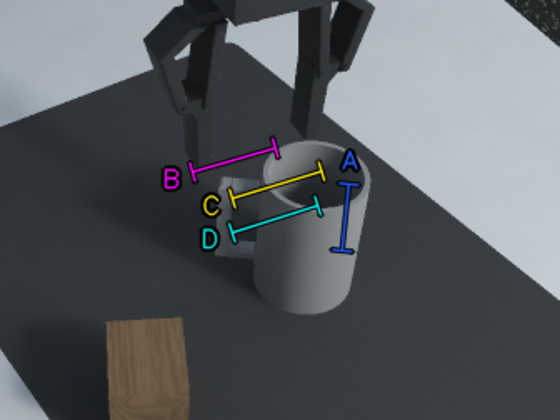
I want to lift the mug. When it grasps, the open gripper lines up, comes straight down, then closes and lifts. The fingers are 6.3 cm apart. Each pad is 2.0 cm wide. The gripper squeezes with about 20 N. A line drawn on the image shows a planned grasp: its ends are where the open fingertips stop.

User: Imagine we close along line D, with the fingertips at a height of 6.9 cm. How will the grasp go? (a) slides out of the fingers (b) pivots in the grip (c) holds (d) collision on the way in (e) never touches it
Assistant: c
